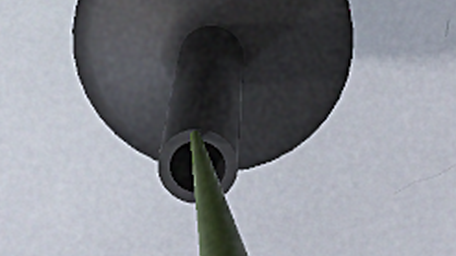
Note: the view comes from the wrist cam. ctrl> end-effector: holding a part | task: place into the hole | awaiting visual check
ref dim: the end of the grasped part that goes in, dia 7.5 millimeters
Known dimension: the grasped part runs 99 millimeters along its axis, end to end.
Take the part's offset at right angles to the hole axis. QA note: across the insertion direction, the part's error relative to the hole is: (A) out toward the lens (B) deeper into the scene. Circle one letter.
A
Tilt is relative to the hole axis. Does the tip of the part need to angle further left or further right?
Further right
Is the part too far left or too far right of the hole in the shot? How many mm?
Left, 1 mm
